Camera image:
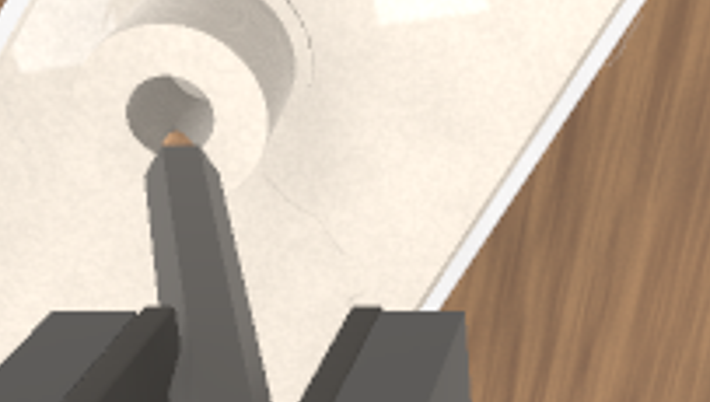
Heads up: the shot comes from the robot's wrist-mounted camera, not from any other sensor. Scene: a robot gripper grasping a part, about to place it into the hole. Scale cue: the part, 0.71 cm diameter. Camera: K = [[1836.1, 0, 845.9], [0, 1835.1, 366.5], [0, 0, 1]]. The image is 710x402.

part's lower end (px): [174, 130]
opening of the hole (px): [170, 116]
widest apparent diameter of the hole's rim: 90 px
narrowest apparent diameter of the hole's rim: 79 px
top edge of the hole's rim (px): [164, 75]
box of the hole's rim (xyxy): [126, 75, 214, 157]
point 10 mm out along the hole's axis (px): [153, 141]
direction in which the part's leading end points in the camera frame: [-0.36, -0.38, 0.85]
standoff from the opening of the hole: 0.87 cm
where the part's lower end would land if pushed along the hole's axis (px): [188, 109]

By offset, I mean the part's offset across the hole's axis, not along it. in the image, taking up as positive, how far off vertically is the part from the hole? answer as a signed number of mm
+0.7 mm

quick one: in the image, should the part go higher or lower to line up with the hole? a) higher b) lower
b

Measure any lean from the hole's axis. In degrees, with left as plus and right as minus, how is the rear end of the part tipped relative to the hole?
-12°

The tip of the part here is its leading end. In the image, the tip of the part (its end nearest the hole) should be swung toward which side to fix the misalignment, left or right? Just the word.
right

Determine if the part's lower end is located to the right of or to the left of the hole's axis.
right

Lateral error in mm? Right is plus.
2.1 mm
